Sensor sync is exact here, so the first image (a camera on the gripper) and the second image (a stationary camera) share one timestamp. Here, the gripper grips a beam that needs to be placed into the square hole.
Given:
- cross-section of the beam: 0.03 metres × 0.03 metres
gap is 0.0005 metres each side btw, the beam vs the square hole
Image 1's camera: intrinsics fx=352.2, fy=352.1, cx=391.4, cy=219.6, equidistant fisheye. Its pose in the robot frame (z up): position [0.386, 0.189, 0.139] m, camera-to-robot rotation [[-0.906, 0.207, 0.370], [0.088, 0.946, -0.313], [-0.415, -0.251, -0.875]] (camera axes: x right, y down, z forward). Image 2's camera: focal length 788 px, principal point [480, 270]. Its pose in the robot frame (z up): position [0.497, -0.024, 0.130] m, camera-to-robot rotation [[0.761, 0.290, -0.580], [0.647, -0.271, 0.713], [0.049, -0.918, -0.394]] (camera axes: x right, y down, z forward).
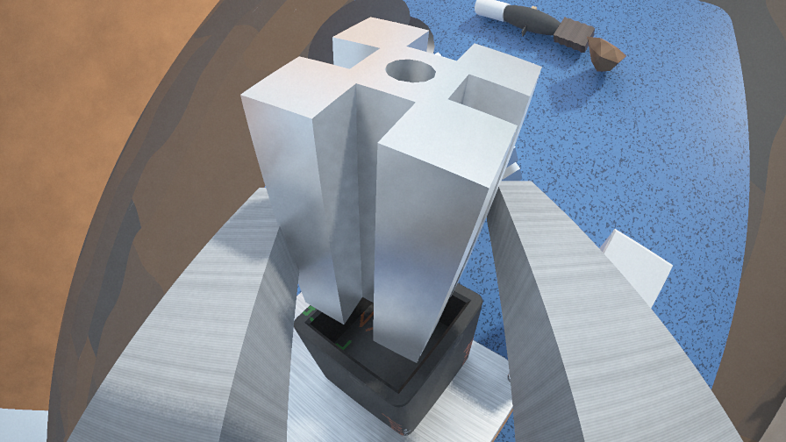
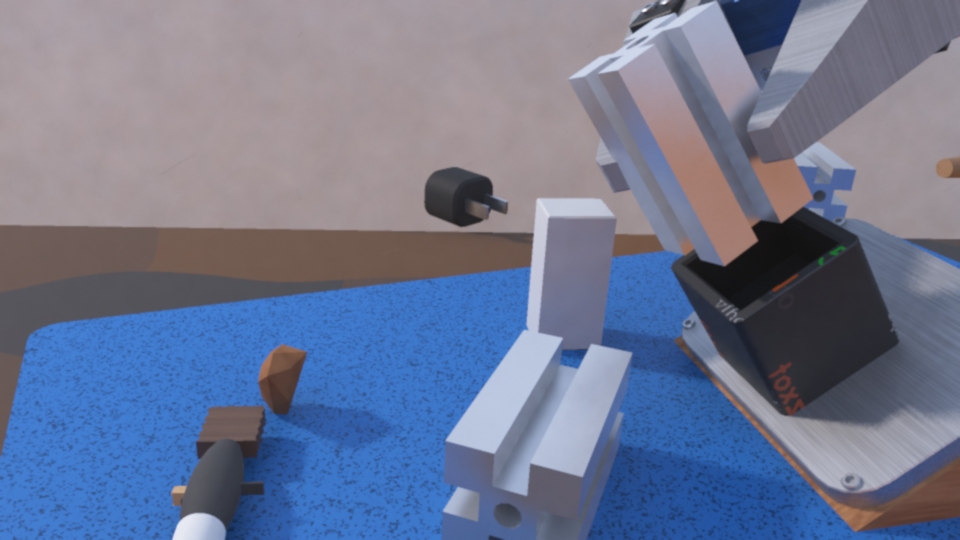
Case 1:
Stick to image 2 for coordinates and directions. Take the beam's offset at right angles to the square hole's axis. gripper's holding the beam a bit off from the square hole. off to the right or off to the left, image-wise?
to the left
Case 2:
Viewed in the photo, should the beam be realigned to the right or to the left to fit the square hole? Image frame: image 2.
Right
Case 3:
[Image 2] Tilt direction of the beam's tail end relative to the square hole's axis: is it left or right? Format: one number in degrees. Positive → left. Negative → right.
1
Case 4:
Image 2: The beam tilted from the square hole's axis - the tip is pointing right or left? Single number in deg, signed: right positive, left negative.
1
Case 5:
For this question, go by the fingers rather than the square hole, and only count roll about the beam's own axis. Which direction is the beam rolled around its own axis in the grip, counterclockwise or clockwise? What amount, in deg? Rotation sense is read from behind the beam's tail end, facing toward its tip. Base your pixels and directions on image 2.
29° clockwise
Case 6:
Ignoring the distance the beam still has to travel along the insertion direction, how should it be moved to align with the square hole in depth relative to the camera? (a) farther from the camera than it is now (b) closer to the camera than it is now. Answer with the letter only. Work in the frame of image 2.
a
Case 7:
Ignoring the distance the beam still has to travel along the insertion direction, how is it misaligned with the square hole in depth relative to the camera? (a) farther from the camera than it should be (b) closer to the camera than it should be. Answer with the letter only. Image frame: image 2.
b
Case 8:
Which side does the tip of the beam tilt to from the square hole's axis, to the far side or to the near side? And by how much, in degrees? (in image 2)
10° to the near side
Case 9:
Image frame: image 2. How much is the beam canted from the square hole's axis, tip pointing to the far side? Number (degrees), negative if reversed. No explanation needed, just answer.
-10
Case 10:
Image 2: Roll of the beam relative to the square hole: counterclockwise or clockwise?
Counterclockwise
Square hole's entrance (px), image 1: [387, 313]
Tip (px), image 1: [389, 283]
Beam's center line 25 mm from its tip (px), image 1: [395, 221]
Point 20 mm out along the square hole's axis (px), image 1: [380, 268]
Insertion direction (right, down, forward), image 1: [0.07, 0.71, 0.70]
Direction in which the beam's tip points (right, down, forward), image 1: [-0.05, 0.61, 0.79]
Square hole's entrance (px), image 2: [757, 252]
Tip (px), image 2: [734, 225]
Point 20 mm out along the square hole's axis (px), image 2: [730, 197]
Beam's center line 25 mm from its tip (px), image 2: [693, 148]
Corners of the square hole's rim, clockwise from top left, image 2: [684, 262], [772, 203], [839, 241], [739, 308]
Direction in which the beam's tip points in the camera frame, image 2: [0.53, 0.80, 0.29]
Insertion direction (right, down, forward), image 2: [0.52, 0.72, 0.46]
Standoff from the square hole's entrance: 11.6 mm
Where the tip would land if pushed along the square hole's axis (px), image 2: [750, 257]
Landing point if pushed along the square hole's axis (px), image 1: [392, 307]
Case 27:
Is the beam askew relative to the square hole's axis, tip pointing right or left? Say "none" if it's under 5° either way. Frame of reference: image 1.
Left
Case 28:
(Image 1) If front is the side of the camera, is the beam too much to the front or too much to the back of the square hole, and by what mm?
Too much to the back, 1.5 mm.
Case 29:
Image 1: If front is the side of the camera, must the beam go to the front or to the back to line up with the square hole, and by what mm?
To the front, 1.5 mm.
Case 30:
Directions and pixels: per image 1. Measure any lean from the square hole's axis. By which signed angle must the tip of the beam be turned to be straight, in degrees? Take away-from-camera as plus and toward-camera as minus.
-9°
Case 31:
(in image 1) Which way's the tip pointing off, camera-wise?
Away from the camera.
